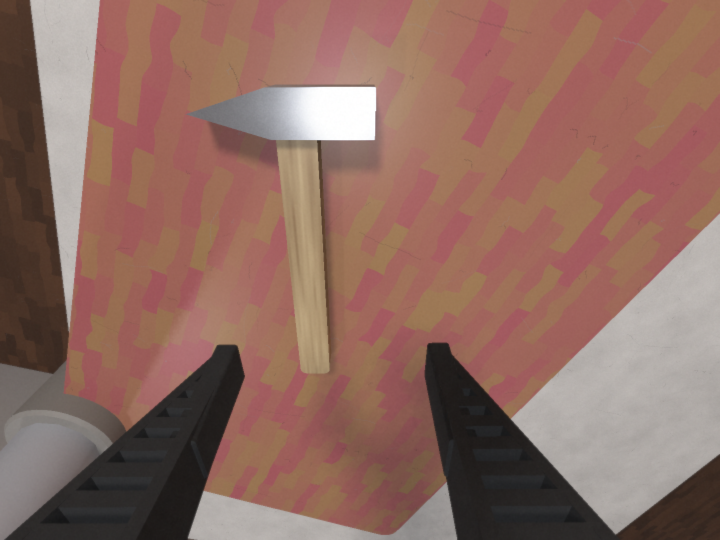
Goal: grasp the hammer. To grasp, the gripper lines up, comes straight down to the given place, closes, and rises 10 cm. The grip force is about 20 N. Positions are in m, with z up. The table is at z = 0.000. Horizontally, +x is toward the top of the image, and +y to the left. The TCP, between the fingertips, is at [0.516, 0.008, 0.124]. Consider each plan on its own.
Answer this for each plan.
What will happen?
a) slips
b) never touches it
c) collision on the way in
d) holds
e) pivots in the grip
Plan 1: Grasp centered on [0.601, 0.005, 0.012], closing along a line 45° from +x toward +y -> a
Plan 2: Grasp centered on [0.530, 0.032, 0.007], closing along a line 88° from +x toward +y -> d
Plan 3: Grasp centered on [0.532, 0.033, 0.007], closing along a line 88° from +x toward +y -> d
